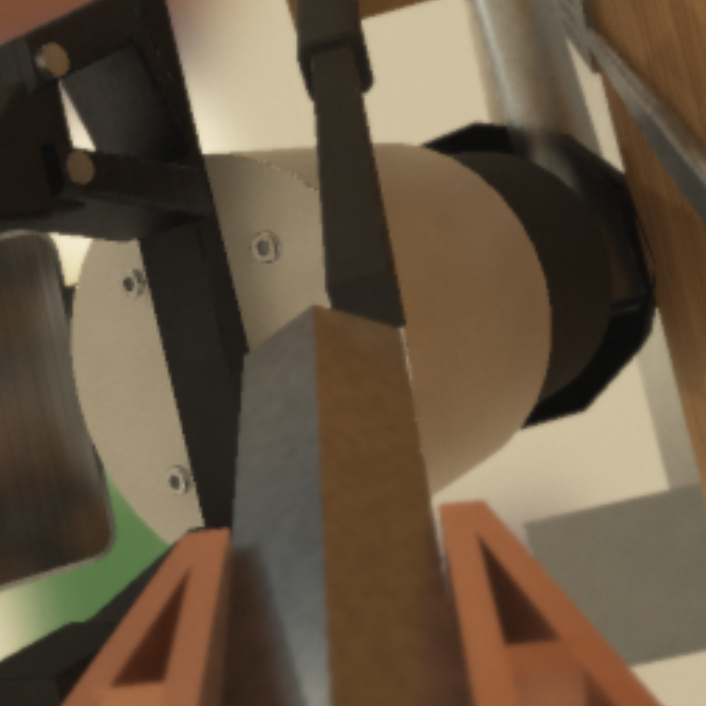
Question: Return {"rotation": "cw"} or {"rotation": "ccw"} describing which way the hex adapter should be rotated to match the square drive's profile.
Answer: {"rotation": "ccw"}

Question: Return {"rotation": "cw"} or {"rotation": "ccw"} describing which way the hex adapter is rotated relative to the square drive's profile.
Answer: {"rotation": "cw"}

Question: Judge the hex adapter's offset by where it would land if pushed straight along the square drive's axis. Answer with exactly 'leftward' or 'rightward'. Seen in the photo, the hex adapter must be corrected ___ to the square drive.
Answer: rightward
